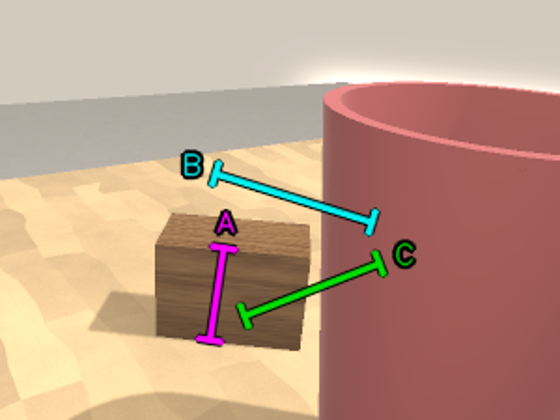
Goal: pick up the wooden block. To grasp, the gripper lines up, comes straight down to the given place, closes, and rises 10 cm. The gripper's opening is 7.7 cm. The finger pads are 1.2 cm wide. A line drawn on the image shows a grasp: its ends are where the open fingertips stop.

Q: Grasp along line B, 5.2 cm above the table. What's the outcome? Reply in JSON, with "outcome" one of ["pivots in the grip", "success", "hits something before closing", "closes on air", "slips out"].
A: {"outcome": "closes on air"}
